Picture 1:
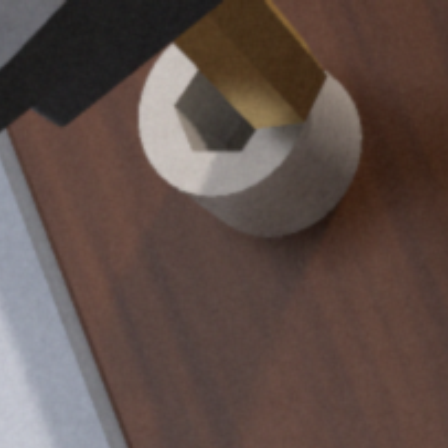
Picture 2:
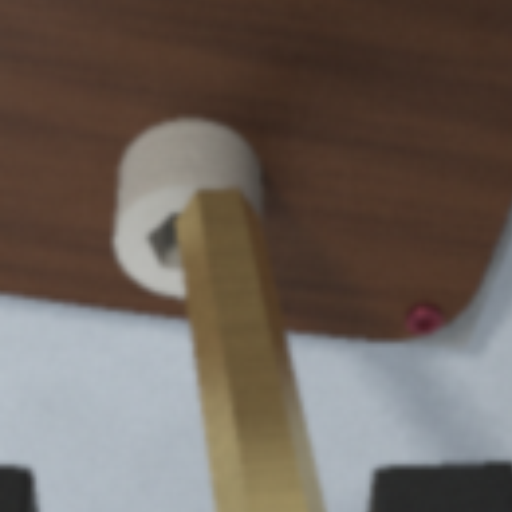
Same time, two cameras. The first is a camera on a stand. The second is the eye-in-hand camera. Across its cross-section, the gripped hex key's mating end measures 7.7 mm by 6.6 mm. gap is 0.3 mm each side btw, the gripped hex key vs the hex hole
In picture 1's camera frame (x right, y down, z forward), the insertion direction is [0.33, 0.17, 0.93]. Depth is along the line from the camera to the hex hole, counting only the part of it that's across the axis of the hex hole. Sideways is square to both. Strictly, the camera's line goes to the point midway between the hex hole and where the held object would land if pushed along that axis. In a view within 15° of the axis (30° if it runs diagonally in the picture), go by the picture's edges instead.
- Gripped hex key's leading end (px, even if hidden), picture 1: (279, 84)
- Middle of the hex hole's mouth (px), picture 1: (222, 105)
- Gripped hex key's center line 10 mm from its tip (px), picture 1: (238, 38)
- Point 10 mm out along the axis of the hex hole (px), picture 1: (163, 58)
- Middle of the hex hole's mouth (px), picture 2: (189, 243)
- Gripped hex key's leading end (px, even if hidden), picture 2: (217, 215)
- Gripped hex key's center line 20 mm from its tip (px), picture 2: (242, 358)
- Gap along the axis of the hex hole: 1.6 mm
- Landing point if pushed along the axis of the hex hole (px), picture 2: (217, 204)
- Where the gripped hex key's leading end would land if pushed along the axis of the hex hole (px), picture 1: (288, 92)

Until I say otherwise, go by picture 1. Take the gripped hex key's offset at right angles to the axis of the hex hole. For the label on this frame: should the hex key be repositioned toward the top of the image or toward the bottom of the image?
Bottom

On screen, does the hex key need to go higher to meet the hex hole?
No

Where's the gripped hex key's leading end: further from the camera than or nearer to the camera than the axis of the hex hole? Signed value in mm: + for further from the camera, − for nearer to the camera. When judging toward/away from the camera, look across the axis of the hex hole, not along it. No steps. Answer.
-3.7

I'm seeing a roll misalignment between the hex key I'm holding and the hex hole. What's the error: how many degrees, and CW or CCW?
9.9° CCW

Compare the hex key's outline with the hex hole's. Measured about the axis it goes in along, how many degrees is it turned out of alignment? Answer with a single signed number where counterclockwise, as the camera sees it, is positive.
+9.9 degrees

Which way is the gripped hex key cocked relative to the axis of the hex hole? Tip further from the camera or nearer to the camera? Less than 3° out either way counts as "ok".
Further

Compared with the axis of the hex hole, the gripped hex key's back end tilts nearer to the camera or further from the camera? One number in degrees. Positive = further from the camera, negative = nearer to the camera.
-6.6
